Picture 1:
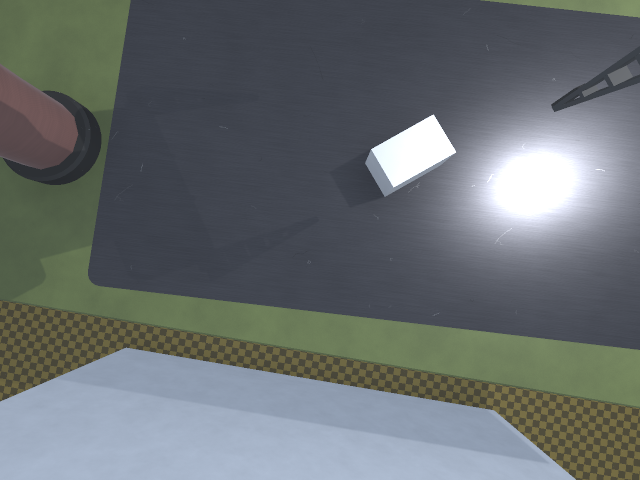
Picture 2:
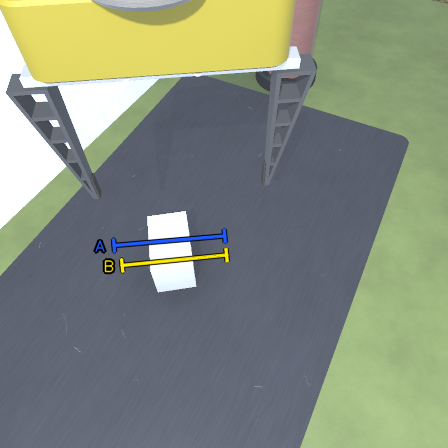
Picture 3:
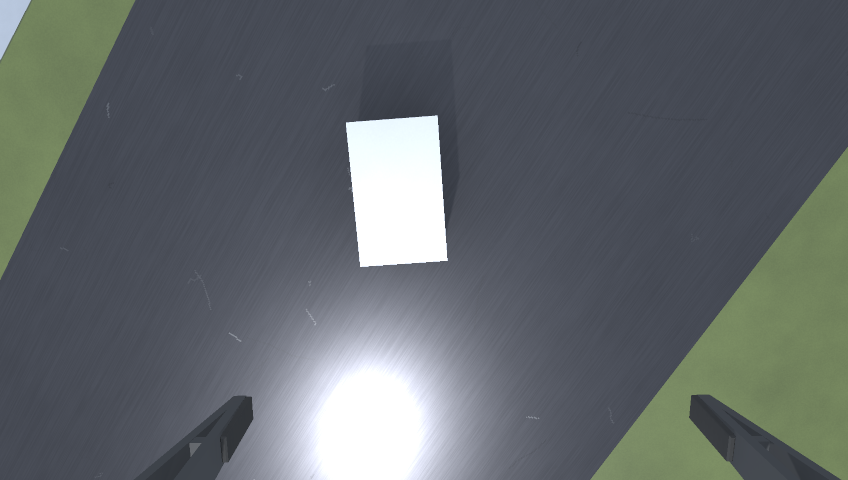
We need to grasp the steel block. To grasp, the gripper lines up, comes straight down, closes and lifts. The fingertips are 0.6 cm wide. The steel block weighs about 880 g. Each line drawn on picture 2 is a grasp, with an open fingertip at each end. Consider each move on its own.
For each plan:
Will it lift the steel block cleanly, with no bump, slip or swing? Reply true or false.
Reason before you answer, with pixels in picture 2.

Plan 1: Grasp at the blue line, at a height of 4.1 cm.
Open fingertips: [114, 245] and [224, 235]
Way in: clear.
The fingers overlap it by 0.4 cm from their tips.
Width at the pads: 3.9 cm
Once gripped, the pads press on it head-on.
Weight: about 880 g
Center of mass: [171, 251], 0.2 cm horizontally from the middle of where it's gripped
The pads can hold that.
Answer: true

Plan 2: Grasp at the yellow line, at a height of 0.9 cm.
Open fingertips: [122, 265] and [226, 255]
Way in: clear.
The fingers overlap it by 3.5 cm from their tips.
Width at the pads: 3.9 cm
Once gripped, the pads press on it head-on.
Weight: about 880 g
Center of mass: [171, 251], 0.3 cm horizontally from the middle of where it's gripped
The pads can hold that.
Answer: true
